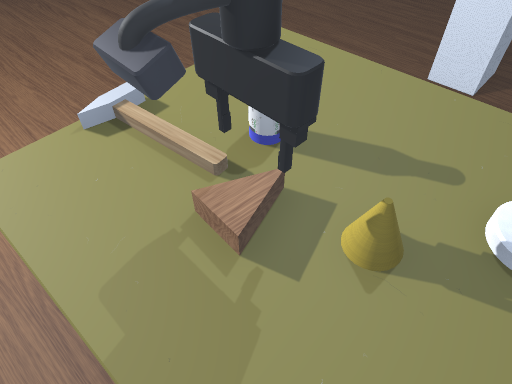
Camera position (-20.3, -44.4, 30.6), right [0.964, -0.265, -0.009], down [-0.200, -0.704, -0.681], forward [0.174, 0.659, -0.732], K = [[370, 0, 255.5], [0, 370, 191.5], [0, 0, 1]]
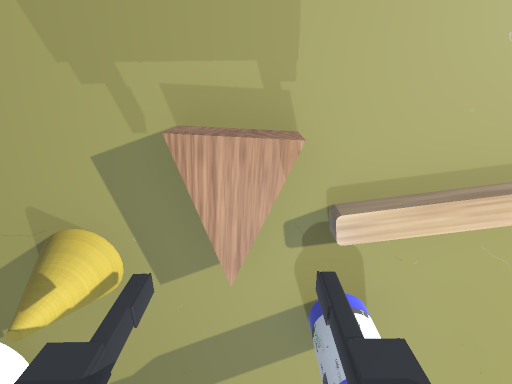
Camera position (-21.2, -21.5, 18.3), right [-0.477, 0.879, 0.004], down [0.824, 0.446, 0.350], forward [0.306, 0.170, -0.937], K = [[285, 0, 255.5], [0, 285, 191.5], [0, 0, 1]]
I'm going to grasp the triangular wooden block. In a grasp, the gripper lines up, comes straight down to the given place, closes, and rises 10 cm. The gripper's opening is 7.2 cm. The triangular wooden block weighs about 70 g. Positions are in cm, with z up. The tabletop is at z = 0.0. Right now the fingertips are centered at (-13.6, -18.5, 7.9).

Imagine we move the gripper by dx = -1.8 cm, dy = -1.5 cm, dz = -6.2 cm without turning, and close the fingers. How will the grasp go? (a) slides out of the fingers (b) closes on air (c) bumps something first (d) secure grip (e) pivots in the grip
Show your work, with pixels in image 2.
Open fingertips: (174, 186) and (290, 184)
Their height above the table: 1.6 cm
Way in: clear.
The fingers overlap it by 1.6 cm from their tips.
Width at the pads: 5.3 cm
Once gripped, the pads press on it about 20° from head-on.
Weight: about 70 g
Center of mass: (235, 184), 0.0 cm horizontally from the middle of where it's gripped
The pads can hold that.
Answer: d

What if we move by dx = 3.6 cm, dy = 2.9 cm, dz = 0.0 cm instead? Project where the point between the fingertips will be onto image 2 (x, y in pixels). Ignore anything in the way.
(254, 357)

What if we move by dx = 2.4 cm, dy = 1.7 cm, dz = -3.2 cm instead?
(244, 287)
